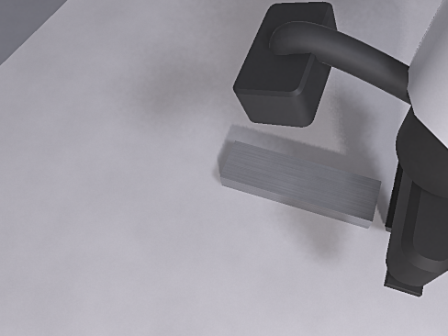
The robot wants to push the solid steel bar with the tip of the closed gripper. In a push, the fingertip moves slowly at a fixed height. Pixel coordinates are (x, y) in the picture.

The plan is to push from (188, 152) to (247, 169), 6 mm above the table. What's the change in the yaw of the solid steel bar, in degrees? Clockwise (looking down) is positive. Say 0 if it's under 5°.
0

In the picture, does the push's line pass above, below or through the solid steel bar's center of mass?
Through it
